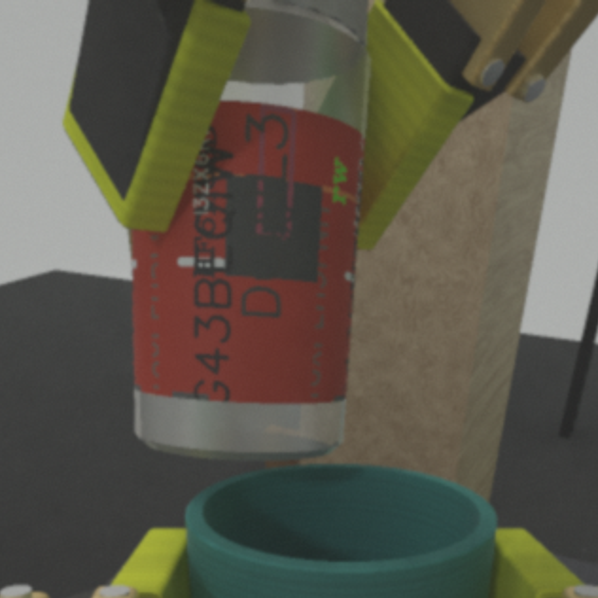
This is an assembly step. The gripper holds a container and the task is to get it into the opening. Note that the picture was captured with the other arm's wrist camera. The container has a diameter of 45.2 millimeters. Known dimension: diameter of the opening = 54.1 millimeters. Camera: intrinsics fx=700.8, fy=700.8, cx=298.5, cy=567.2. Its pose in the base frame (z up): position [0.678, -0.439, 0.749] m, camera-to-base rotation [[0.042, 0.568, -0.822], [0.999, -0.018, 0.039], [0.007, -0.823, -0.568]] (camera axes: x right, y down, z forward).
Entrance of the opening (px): (339, 505)
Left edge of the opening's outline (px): (202, 506)
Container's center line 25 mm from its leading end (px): (243, 324)
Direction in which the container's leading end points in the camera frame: [-0.05, 0.95, 0.32]
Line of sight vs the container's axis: 81 deg

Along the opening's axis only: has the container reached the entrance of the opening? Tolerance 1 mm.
No
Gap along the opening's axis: 6.8 mm
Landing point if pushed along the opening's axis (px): (241, 473)

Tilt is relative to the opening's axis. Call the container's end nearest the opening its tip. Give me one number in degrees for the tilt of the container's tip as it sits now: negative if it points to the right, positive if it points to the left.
+3°

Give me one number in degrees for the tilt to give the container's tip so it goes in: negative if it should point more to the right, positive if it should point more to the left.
-3°

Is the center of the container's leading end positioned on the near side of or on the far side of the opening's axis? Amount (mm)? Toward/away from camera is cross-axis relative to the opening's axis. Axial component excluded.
Far side, 21.9 mm

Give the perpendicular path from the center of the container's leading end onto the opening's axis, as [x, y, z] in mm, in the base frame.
[22.1, 20.1, 3.9]

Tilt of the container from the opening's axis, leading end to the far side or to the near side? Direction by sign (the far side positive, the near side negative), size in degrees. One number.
-6
